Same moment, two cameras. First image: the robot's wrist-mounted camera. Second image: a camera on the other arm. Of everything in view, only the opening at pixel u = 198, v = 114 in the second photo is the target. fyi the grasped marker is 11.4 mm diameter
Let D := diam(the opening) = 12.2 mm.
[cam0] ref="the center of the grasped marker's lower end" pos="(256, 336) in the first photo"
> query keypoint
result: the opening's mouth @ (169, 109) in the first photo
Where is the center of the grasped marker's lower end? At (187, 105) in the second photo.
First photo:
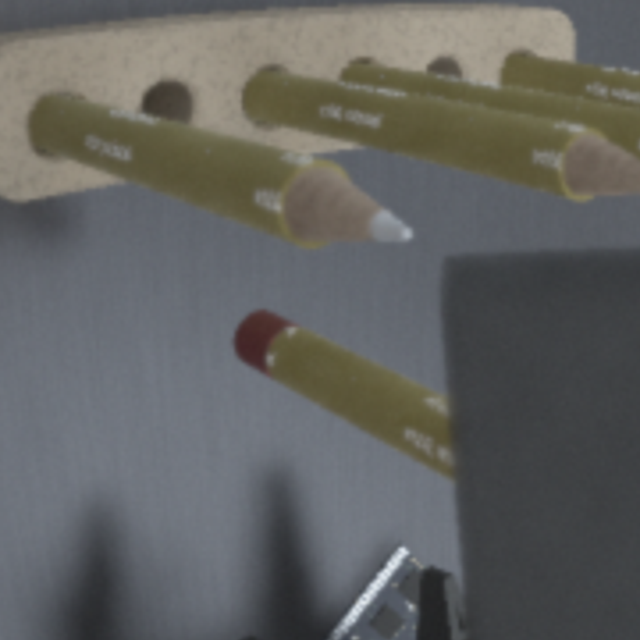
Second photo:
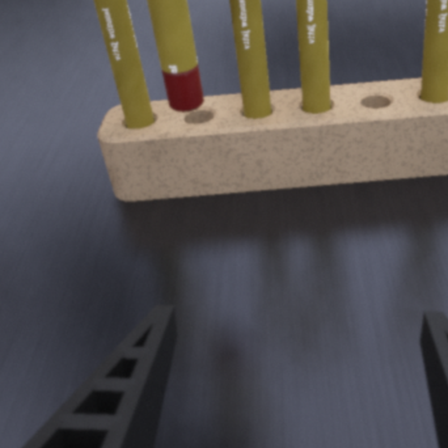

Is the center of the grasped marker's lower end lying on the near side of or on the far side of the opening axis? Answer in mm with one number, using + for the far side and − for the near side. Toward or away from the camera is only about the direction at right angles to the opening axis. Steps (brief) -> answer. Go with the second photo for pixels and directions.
The second photo: leading end at (187, 105), opening at (198, 114)
The first photo: leading end at (256, 336), opening at (169, 109)
Let g be the gap along the axis, d the offset away from the second photo's camera, and s the offset to the right in the second photo
s ≈ -3.4 mm
In the second photo it looks 3.7 mm out along the axis: 0.88 g + 0.47 d = 3.7
In the first photo it looks 39.3 mm across the axis (down is positive): -0.89 d - 0.46 s = 39.3
Solving: g = 26.8 mm, d = -42.4 mm
Answer: -42.4
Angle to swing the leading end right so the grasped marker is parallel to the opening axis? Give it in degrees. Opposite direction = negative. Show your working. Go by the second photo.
Leading end at (187, 105)
20 mm back along its center line: (175, 46)
If it were straight, that would be at (175, 46)
The difference has a component of 0.0 px left
At about 3.33 px/mm, that's 0.0 / 3.33 = 0.0 mm
Its back end leans asin(0.0 / 20) = 0° that way
Answer: 0
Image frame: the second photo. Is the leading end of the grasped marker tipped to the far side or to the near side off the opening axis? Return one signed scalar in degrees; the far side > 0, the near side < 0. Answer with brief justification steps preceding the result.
If it were straight, the grasped marker would be seen about 63° from end-on
It's seen about 63° from end-on
Its back end leans 63 - 63 = 0°
Answer: 0
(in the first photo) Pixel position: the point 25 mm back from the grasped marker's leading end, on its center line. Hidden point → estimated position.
(324, 373)
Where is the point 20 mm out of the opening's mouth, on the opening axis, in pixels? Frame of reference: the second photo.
(190, 69)
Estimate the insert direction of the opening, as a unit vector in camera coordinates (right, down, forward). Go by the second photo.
[0.07, 0.81, 0.58]
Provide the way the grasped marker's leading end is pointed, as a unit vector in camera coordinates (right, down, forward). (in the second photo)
[0.07, 0.81, 0.58]
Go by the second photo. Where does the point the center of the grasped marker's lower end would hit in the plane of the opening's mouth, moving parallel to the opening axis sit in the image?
(200, 173)
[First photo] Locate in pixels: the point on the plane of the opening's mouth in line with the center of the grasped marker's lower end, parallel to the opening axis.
(194, 303)
